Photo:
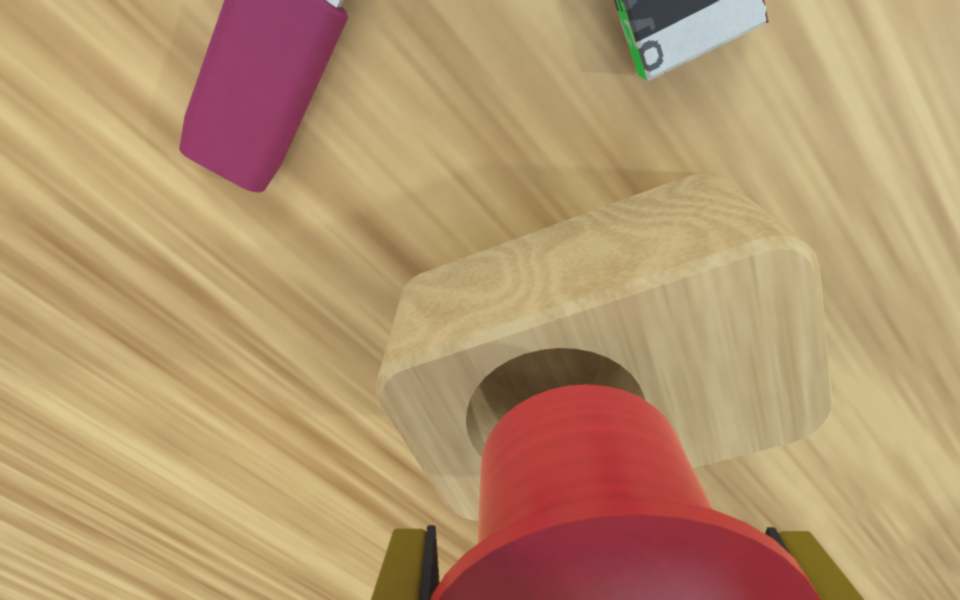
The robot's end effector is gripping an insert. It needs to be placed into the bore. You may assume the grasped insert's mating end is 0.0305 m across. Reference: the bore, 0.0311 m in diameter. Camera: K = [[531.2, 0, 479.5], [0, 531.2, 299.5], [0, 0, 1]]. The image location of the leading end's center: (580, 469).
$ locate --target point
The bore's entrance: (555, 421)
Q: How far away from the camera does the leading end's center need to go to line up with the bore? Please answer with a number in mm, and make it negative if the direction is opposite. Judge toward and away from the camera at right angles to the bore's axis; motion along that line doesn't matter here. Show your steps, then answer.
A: Leading end at (580, 469), bore at (555, 421)
Gap along the axis ≈ 11.6 mm
Pushed straight in, it lands at (569, 416)
Its miss has a component of 2.6 px closer to the camera
Scale that way ≈ 4.35 px/mm
Offset = 2.6 / 4.35 = 0.6 mm
Answer: +0.6
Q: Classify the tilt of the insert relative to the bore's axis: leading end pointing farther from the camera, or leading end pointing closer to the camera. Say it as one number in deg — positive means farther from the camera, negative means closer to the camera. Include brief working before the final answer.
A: If it were straight, the insert would be seen about 48° from end-on
It's seen about 42° from end-on
Its rear end leans 48 - 42 = 6° closer to the camera, so its leading end points farther from the camera
Answer: +6
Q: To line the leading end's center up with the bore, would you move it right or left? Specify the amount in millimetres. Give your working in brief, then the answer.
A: Leading end at (580, 469), bore at (555, 421)
Gap along the axis ≈ 11.6 mm
Pushed straight in, it lands at (569, 416)
Its miss has a component of 14.7 px right
Scale that way ≈ 5.84 px/mm
Offset = 14.7 / 5.84 = 2.5 mm
Answer: 2.5 mm left
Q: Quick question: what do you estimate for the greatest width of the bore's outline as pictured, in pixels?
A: 181
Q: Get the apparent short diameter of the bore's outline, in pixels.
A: 134
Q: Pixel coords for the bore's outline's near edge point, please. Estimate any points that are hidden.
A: (542, 349)
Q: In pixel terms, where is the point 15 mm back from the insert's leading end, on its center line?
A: (596, 551)
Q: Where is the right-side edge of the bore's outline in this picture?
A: (646, 407)
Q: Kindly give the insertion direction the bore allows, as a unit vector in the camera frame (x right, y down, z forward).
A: [0.01, -0.50, 0.87]
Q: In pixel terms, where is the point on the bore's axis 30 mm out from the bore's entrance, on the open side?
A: (583, 590)
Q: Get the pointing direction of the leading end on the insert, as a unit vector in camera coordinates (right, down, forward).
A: [0.03, -0.40, 0.91]
